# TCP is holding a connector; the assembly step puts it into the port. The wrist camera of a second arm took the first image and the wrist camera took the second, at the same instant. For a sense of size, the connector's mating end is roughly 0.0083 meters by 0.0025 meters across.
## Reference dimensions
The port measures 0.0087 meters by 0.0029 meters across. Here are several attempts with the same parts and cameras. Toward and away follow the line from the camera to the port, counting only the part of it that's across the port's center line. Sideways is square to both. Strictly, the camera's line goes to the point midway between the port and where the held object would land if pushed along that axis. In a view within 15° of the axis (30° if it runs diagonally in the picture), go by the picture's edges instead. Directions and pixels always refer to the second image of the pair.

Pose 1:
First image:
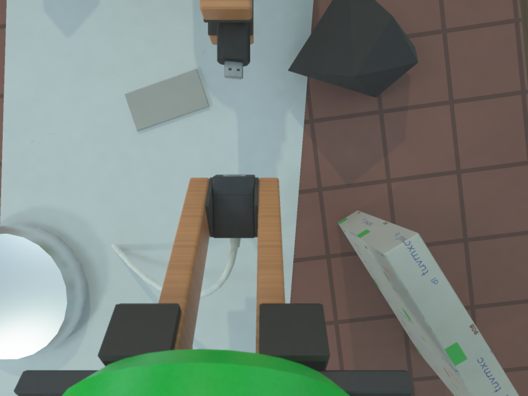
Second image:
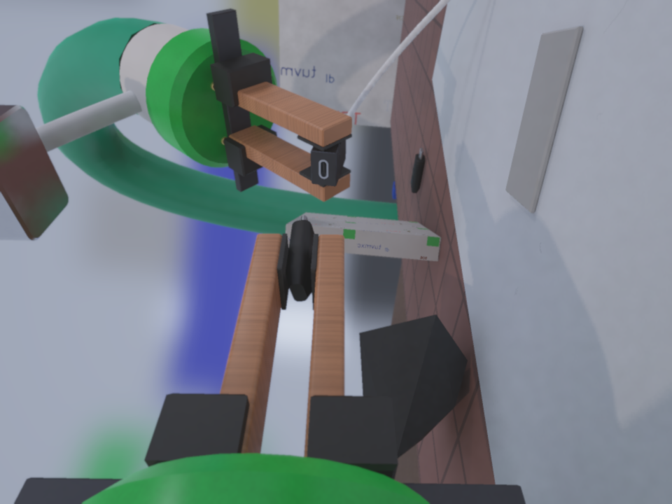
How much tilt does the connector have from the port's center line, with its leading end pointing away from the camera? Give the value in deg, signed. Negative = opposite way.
4
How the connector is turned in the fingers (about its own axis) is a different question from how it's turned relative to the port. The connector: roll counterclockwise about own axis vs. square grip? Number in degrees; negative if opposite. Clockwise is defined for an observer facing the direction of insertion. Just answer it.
13
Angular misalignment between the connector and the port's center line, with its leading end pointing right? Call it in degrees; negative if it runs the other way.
-9
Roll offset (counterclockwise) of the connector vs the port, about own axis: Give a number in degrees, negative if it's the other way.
13
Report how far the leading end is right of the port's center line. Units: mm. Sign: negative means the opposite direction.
2
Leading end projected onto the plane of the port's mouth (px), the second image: (326, 170)

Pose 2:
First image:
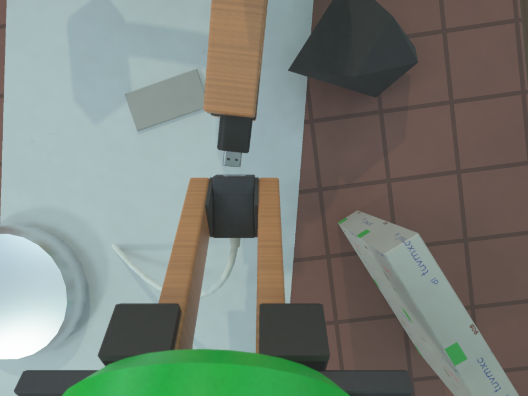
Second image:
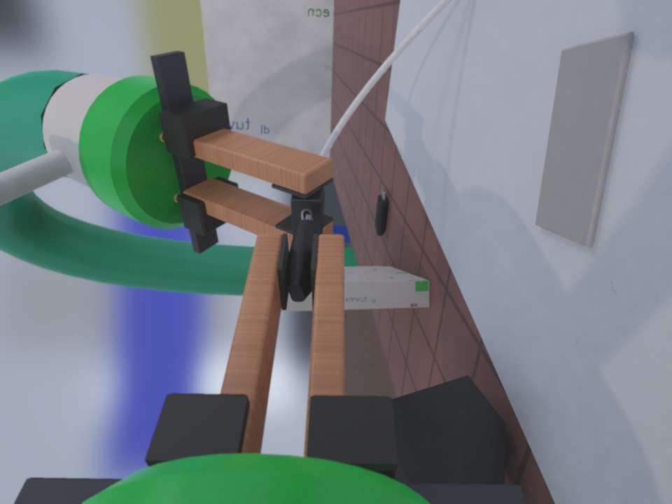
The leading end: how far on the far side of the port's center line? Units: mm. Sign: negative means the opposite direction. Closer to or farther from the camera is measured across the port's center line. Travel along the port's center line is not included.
-2
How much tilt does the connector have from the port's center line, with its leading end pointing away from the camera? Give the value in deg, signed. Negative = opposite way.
-7
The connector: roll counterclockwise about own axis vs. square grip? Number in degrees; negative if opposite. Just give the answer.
10
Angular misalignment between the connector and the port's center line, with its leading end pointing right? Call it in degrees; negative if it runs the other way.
2
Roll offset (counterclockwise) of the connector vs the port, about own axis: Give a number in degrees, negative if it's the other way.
10
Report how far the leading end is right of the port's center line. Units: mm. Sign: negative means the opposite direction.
1
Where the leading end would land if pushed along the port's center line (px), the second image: (310, 216)
